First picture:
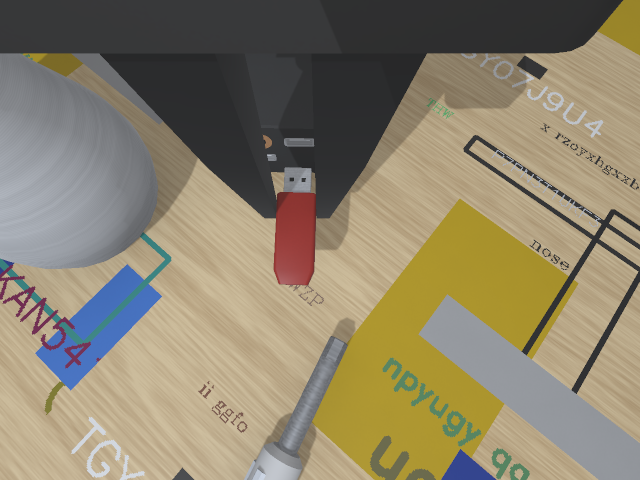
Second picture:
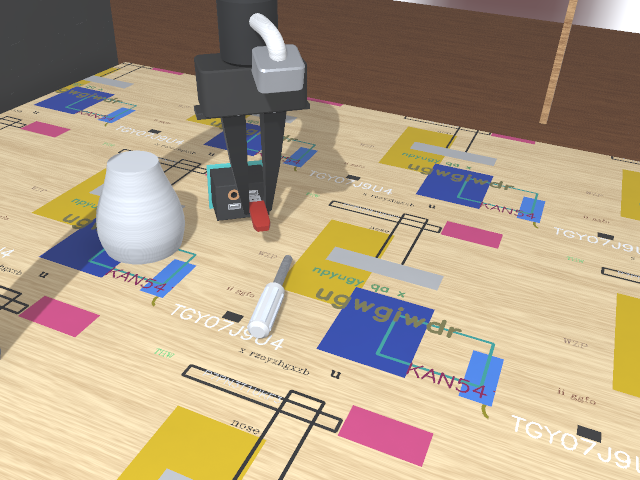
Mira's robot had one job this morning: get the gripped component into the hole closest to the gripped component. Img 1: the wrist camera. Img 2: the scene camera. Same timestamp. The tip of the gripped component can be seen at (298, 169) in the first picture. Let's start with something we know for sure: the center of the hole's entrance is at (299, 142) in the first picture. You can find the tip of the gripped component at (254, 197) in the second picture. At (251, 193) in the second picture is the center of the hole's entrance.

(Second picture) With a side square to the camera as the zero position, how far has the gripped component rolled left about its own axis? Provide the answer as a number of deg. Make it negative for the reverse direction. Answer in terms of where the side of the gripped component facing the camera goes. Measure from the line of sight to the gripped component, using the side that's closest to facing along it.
-11
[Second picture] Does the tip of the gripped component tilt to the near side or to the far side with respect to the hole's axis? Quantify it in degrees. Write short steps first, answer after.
If it were straight, the gripped component would be seen about 31° from end-on
It's seen about 39° from end-on
Its tail end leans 39 - 31 = 8° to the far side, so its tip points to the near side
So: near side, 8 degrees
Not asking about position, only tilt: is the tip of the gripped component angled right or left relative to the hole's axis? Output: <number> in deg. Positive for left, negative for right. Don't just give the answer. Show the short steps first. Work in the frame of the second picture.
Tip at (254, 197)
50 mm back along its center line: (262, 227)
If it were straight, that would be at (264, 221)
The difference has a component of 3.6 px left
At about 1.0 px/mm, that's 3.6 / 1.0 = 3.6 mm
Its tail end leans asin(3.6 / 50) = 4° that way, so its tip points right
So: -4
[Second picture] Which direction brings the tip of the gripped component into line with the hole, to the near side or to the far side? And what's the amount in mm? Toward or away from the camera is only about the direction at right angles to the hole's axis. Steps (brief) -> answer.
The second picture: tip at (254, 197), hole at (251, 193)
The first picture: tip at (298, 169), hole at (299, 142)
Let g be the gap along the axis, d the offset away from the second picture's camera, and s the offset to the right in the second picture
s ≈ 0.9 mm
In the second picture it looks 5.3 mm out along the axis: 0.51 g + 0.86 d = 5.3
In the first picture it looks 11.7 mm out along the axis: 0.85 g + 0.5 d - 0.18 s = 11.7
Solving: g = 15.9 mm, d = -3.2 mm
So: far side, 3.2 mm
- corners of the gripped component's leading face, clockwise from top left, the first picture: (284, 167), (311, 167), (311, 171), (285, 170)
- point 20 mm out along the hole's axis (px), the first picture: (298, 180)
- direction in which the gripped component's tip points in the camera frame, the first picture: [0.03, -0.99, 0.15]
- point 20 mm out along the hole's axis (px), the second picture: (255, 202)
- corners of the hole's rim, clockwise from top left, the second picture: (246, 191), (257, 190), (257, 194), (246, 195)
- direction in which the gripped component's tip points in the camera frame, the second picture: [-0.25, -0.66, 0.71]
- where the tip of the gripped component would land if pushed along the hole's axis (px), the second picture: (251, 190)
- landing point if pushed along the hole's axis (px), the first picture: (299, 138)
